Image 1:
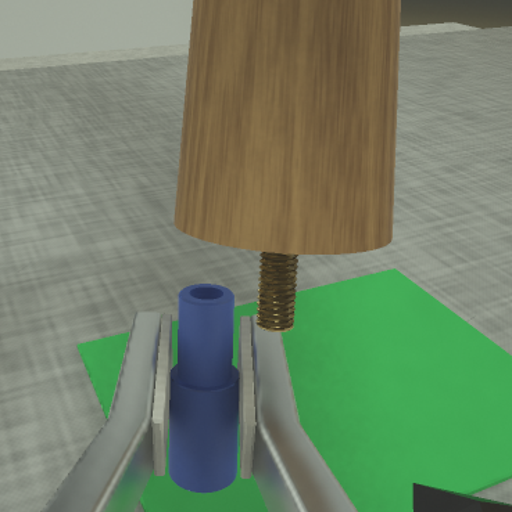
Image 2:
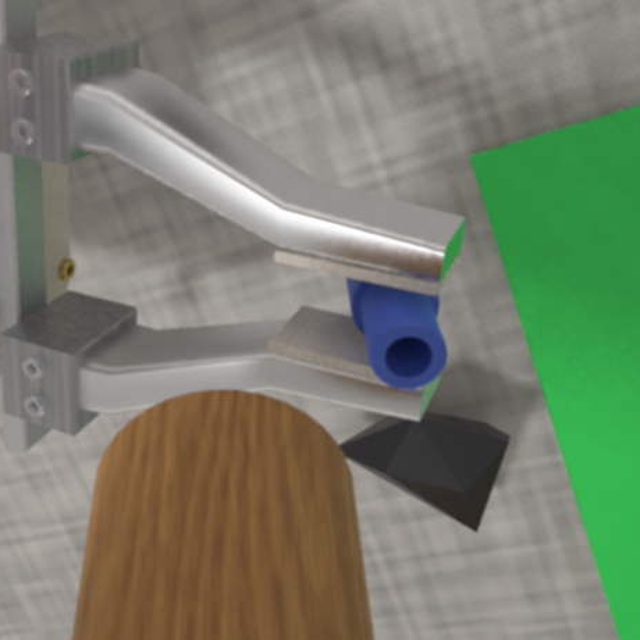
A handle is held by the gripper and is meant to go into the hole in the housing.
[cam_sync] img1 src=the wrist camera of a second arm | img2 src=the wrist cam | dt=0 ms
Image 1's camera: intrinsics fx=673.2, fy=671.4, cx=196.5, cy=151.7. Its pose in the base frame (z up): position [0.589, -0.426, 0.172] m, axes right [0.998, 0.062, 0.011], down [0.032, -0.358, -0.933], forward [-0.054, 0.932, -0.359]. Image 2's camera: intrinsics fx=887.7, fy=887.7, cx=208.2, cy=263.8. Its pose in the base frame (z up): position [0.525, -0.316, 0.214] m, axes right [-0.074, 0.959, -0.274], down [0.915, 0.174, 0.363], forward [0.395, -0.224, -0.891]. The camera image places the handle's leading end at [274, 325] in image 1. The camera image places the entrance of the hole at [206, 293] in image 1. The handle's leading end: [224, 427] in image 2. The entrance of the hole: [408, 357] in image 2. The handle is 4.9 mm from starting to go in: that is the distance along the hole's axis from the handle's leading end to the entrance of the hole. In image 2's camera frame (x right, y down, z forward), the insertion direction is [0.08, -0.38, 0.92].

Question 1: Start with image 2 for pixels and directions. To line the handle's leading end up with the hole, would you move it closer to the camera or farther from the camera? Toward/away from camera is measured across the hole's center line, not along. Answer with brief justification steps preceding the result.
Image 2: leading end at [224, 427], hole at [408, 357]
Image 1: leading end at [274, 325], hole at [206, 293]
Let g be the gap along the axis, d the offset away from image 2's camera, and s the offset to the right in image 2
s ≈ -26.4 mm
In image 2 it looks 3.7 mm out along the axis: 0.49 g + 0.85 d + 0.18 s = 3.7
In image 1 it looks -4.7 mm out along the axis: 0.93 g + 0.05 d + 0.36 s = -4.7
Solving: g = 4.8 mm, d = 7.2 mm
Final answer: closer
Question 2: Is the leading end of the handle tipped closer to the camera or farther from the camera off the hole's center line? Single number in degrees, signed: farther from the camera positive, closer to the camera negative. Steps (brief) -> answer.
If it were straight, the handle would be seen about 33° from end-on
It's seen about 35° from end-on
Its rear end leans 35 - 33 = 2° farther from the camera, so its leading end points closer to the camera
Final answer: -2
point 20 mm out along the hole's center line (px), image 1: [208, 192]
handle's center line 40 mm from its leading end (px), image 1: [291, 65]
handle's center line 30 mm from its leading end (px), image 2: [223, 584]
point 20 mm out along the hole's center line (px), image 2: [429, 437]
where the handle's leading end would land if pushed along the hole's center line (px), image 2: [226, 408]
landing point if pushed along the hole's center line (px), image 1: [273, 355]
